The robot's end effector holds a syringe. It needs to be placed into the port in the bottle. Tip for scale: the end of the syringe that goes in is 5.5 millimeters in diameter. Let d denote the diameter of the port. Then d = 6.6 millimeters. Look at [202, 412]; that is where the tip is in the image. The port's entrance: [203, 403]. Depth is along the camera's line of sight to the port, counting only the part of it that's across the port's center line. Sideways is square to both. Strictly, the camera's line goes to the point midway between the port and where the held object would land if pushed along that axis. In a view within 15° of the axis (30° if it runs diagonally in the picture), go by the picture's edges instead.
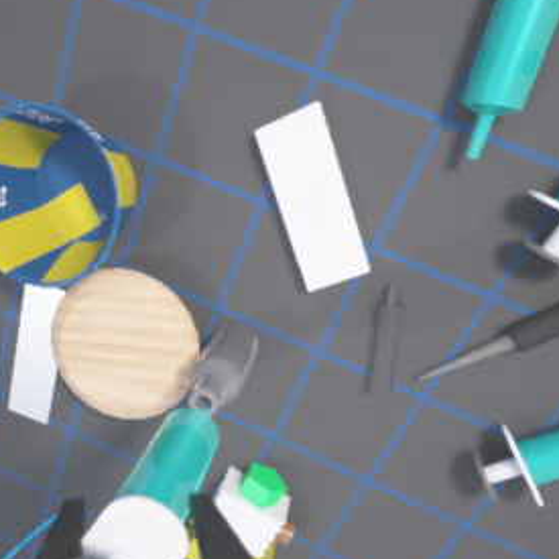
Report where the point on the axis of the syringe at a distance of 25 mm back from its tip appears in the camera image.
[184, 445]

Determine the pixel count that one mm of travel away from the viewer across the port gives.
2.3

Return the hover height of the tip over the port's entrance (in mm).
11.8 mm

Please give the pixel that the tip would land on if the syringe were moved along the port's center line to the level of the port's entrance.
[209, 399]

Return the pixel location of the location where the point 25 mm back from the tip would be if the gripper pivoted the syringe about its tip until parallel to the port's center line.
[184, 445]

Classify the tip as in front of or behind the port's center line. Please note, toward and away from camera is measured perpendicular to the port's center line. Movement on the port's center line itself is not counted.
In front

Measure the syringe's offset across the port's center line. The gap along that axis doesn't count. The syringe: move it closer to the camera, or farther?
Farther
